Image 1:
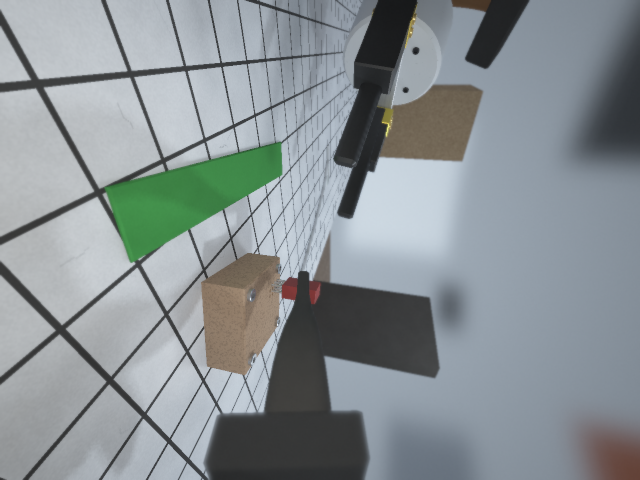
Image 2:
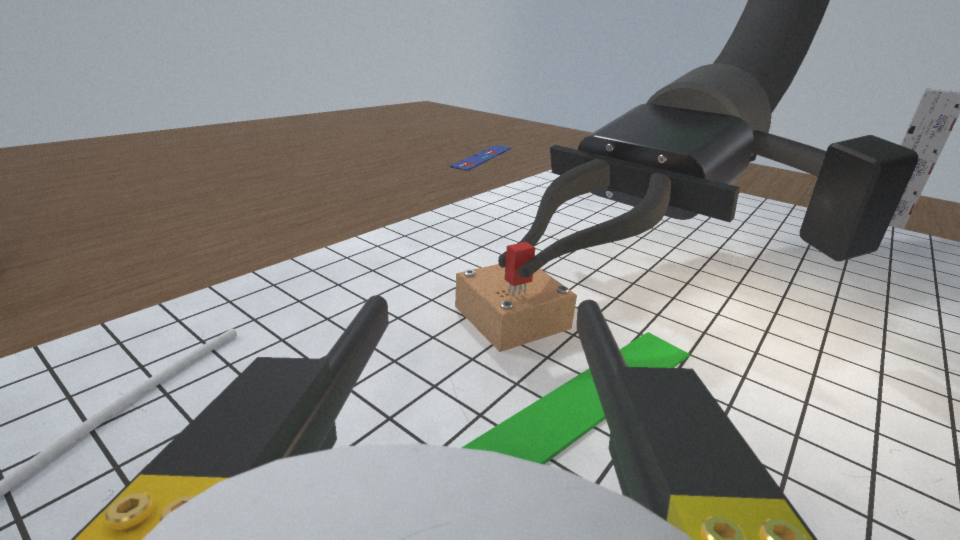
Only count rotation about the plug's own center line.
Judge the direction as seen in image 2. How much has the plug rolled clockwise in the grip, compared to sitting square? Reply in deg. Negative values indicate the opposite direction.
13.5

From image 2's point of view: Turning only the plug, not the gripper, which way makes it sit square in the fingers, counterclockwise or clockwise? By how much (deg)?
13.5 degrees counterclockwise
